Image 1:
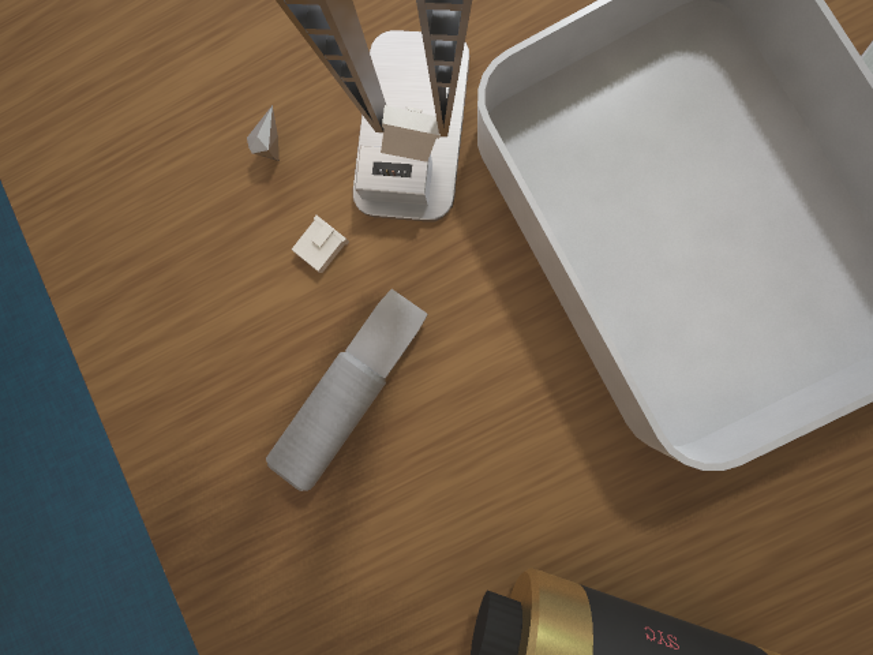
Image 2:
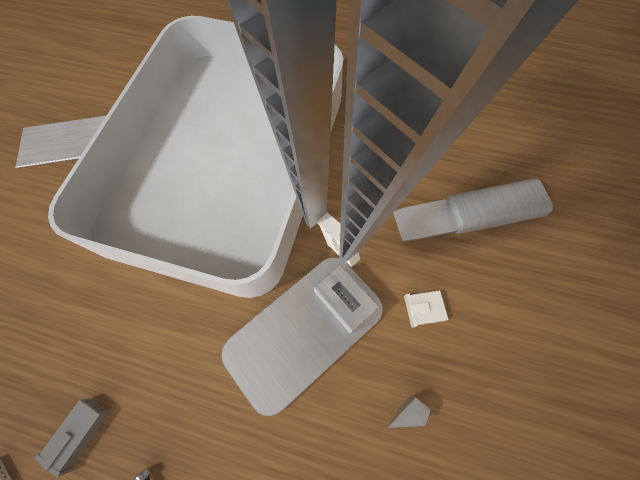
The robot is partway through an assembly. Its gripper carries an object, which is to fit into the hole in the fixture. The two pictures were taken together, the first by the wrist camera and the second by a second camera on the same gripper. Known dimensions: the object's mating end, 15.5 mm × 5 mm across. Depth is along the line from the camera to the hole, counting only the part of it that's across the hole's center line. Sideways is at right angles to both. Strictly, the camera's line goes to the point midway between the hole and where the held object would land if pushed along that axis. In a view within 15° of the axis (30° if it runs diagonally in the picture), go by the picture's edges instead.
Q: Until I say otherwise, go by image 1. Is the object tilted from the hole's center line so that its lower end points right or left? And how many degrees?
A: left, 15°
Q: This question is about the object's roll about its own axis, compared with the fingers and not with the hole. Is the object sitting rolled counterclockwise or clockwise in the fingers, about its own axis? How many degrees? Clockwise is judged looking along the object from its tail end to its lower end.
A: 0°
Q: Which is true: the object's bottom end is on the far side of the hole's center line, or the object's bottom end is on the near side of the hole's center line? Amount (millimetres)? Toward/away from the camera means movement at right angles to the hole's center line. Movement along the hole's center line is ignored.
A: near side, 11 mm
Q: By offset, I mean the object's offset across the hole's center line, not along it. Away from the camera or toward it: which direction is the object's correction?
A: Away from the camera.
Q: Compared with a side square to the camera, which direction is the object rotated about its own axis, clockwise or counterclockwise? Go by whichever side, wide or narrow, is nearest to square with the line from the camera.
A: counterclockwise
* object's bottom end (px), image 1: (404, 150)
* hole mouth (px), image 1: (392, 169)
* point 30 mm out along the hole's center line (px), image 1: (375, 132)
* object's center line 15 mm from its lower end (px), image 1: (411, 127)
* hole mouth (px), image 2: (345, 296)
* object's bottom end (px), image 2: (343, 252)
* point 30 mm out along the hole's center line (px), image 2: (349, 282)
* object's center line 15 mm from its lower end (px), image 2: (337, 233)
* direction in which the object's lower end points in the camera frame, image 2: [0.23, 0.51, 0.83]
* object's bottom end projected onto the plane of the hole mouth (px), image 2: (340, 272)
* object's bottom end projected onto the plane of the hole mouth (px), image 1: (417, 187)
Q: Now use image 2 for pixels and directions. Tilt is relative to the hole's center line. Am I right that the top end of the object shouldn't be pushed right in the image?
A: No
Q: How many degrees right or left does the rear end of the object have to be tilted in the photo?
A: 12° right.
